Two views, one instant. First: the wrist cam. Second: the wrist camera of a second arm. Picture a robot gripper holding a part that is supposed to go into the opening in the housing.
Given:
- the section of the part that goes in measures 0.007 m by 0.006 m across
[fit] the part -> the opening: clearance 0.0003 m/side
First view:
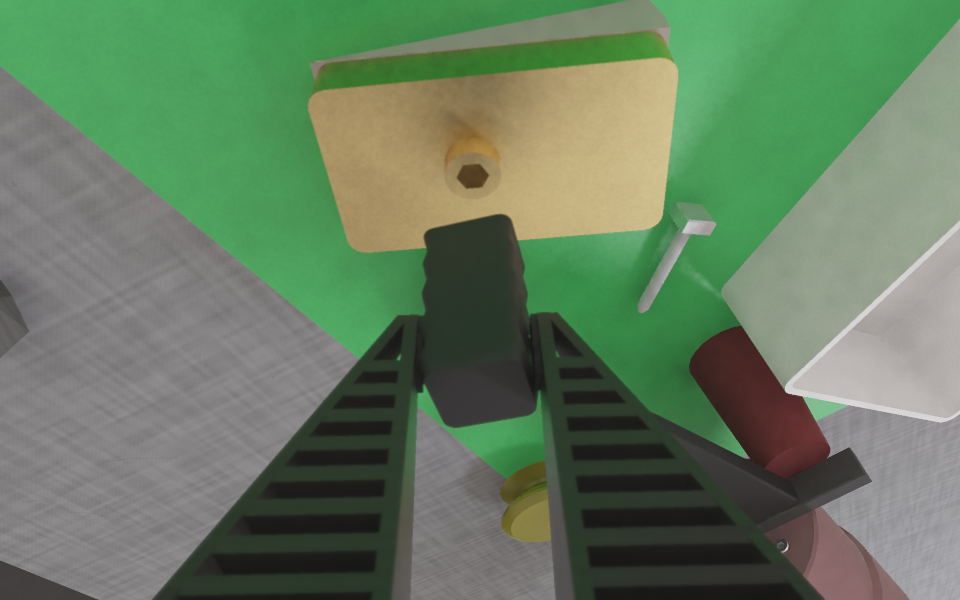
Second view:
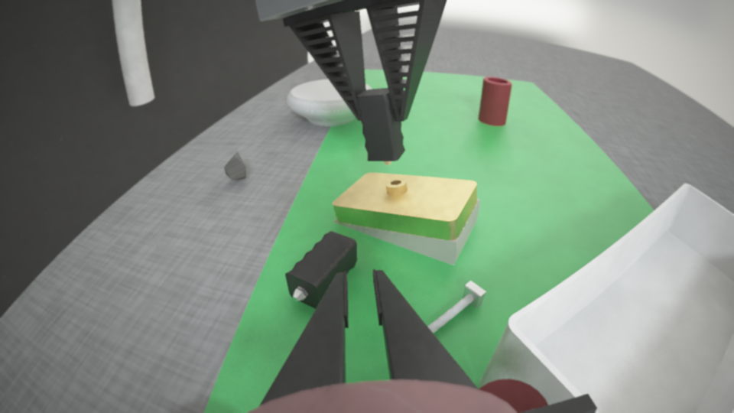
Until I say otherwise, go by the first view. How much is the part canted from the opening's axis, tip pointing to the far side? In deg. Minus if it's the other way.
0

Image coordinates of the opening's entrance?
(472, 176)

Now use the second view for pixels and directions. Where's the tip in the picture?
(388, 164)

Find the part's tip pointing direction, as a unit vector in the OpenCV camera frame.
[0.16, 0.86, 0.48]

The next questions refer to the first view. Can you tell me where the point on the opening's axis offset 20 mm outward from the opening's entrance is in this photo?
(473, 233)

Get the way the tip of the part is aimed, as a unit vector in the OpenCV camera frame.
[-0.03, -0.71, 0.70]

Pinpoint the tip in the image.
(474, 235)

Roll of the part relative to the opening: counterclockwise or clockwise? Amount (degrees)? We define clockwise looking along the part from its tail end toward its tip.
9 degrees counterclockwise

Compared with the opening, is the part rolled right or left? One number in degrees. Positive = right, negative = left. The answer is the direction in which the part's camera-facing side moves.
-9

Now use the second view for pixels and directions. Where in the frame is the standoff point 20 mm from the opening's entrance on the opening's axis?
(391, 152)

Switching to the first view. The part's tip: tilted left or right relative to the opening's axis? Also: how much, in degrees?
1 degree left

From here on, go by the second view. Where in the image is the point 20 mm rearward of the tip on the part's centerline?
(382, 131)

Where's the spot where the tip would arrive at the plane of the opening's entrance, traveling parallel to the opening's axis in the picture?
(391, 186)

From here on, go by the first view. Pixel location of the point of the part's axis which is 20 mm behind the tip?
(477, 300)

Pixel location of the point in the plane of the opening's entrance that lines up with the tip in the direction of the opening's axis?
(473, 194)

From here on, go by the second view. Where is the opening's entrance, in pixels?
(395, 182)

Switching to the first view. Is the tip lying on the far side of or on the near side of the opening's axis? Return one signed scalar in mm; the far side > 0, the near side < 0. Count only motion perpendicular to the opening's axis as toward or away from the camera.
5.2

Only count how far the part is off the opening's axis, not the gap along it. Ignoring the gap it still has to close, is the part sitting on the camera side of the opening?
No

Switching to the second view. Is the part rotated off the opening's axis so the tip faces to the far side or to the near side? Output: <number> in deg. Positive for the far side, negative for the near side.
0

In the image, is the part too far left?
Yes
